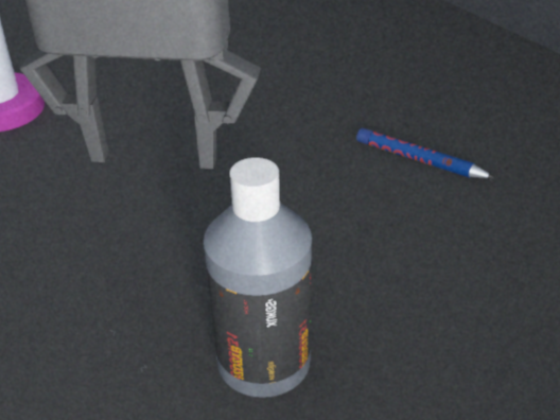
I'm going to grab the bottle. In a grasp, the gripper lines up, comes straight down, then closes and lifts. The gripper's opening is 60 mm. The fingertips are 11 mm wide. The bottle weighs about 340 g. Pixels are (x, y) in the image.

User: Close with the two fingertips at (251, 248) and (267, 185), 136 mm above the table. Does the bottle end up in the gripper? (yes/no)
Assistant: yes
